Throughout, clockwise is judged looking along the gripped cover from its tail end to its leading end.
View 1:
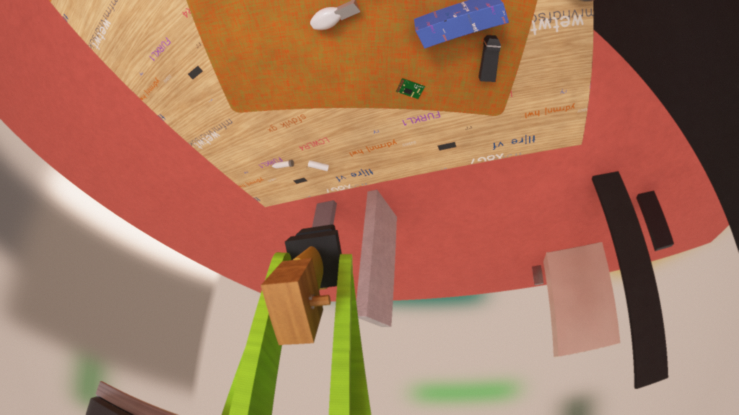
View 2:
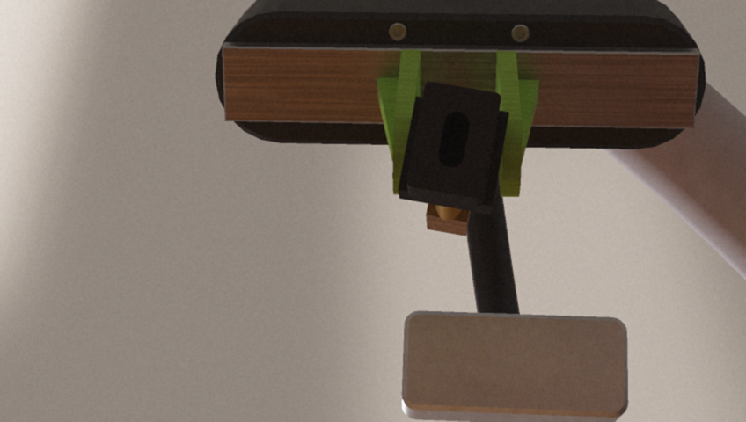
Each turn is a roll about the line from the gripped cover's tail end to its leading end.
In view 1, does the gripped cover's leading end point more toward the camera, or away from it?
Away

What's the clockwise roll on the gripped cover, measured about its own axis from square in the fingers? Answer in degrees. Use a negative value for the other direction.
-9
